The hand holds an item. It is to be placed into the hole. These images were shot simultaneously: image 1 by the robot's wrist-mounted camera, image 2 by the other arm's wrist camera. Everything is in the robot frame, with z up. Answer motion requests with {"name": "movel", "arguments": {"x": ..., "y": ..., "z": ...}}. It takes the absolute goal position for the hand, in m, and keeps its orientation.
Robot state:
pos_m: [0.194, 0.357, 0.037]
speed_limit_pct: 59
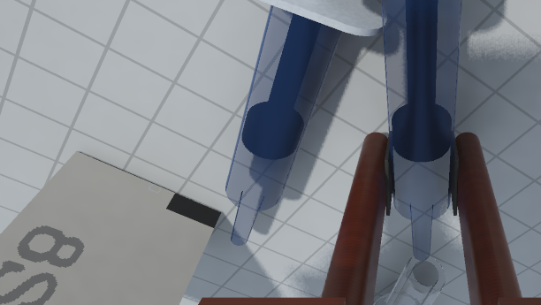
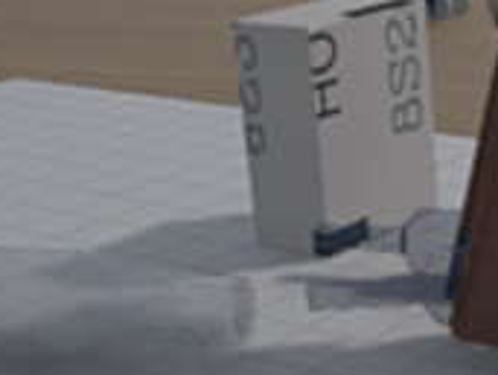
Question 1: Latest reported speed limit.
59%
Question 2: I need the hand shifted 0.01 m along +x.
{"name": "movel", "arguments": {"x": 0.204, "y": 0.357, "z": 0.037}}
